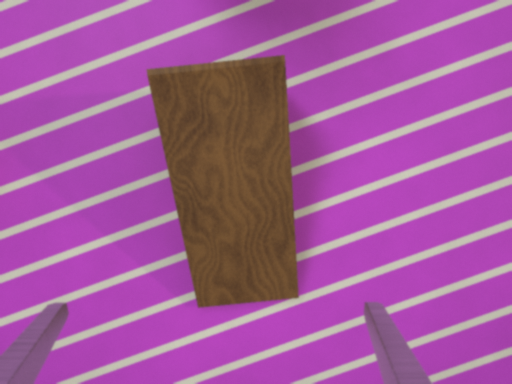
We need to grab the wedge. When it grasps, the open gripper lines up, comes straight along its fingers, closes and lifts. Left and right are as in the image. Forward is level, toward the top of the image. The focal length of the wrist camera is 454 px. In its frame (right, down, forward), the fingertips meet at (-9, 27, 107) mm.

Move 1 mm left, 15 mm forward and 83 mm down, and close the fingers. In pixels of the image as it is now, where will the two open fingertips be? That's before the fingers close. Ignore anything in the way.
(147, 208) and (316, 207)

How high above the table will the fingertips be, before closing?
6 mm

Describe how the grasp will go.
It's held firmly, and lifts cleanly.

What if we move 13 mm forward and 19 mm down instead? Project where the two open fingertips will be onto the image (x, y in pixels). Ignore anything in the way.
(94, 240) and (349, 239)

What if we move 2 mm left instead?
(56, 308) and (353, 307)

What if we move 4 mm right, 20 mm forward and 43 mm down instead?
(132, 205) and (346, 204)

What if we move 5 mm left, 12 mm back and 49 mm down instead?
(113, 295) and (316, 294)

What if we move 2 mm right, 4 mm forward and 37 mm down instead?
(122, 257) and (342, 256)
